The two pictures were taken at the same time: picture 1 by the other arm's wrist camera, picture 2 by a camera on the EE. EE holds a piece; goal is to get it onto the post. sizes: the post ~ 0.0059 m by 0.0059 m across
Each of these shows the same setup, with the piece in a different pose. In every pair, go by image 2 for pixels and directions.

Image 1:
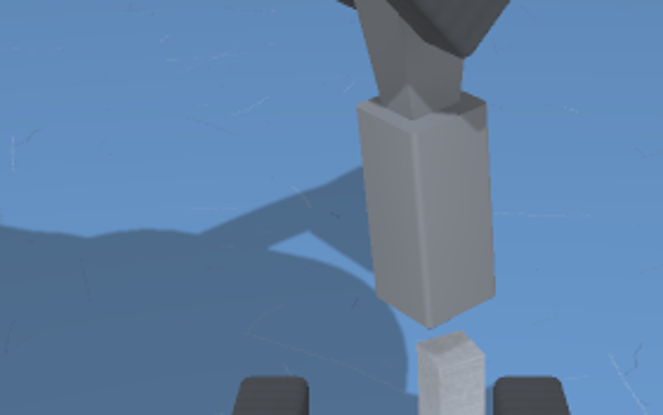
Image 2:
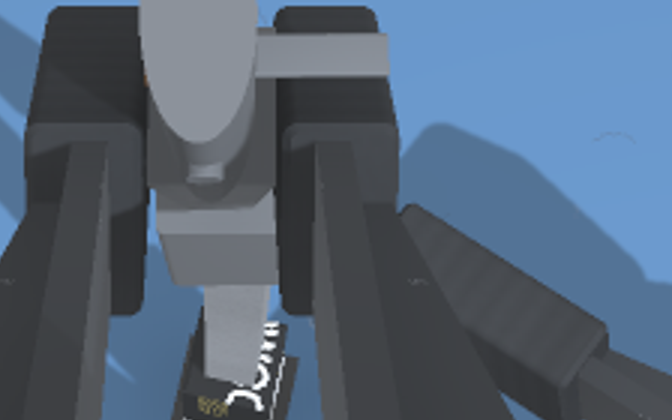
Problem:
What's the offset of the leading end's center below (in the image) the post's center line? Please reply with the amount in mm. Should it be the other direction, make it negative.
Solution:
1

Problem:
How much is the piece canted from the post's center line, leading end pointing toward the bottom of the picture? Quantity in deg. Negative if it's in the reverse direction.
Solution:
-1.7

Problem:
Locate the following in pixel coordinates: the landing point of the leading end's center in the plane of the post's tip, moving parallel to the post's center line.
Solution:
(227, 247)

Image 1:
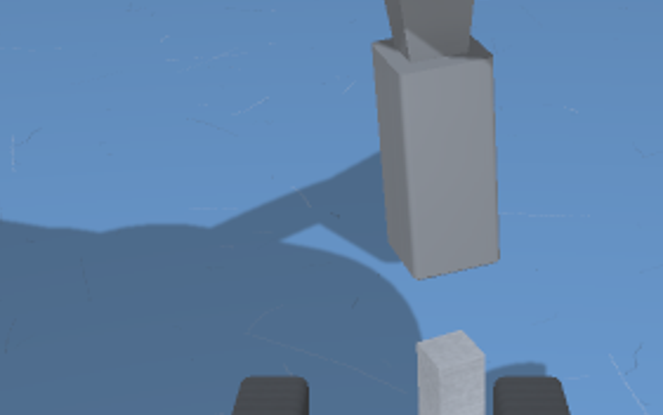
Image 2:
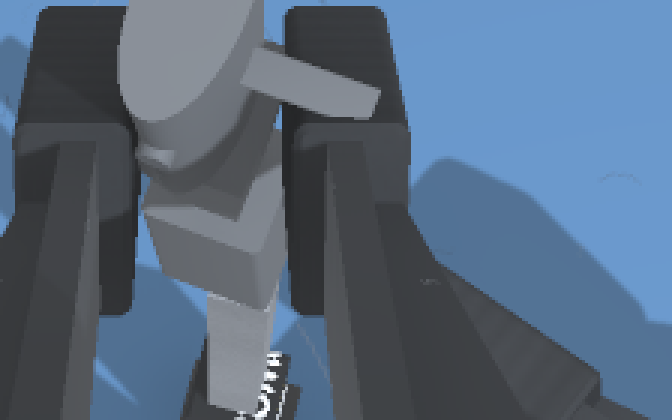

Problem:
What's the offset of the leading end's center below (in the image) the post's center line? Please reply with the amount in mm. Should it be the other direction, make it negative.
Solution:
0

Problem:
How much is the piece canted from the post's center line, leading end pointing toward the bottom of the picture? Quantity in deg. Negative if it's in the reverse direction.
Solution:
-0.4

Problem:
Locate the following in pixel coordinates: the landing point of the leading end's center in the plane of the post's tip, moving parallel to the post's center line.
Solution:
(231, 270)

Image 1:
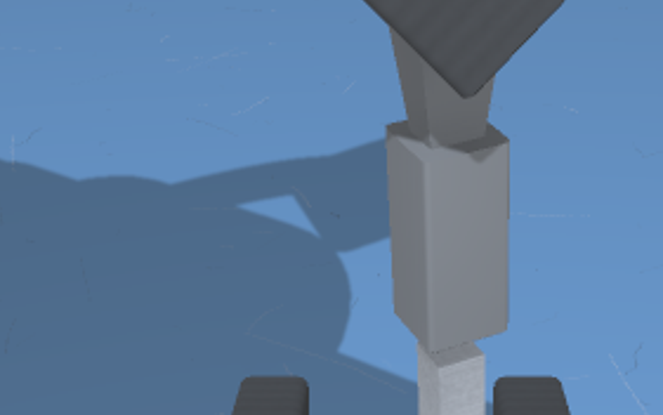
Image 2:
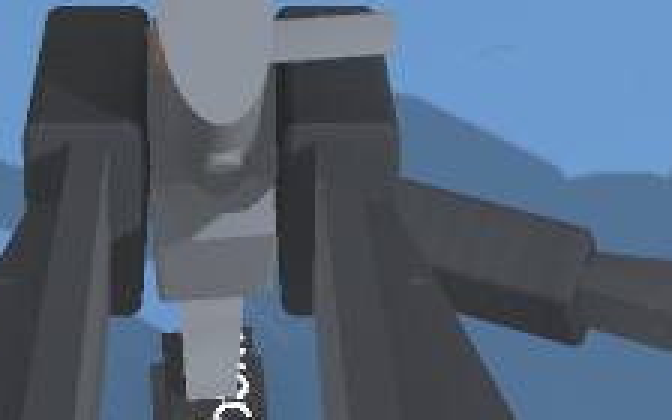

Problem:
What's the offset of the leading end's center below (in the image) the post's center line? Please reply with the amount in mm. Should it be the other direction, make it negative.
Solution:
0

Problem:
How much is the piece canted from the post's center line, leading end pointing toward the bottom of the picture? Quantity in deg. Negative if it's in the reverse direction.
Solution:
-0.1

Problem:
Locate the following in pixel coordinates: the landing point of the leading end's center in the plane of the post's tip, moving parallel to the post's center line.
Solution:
(210, 253)
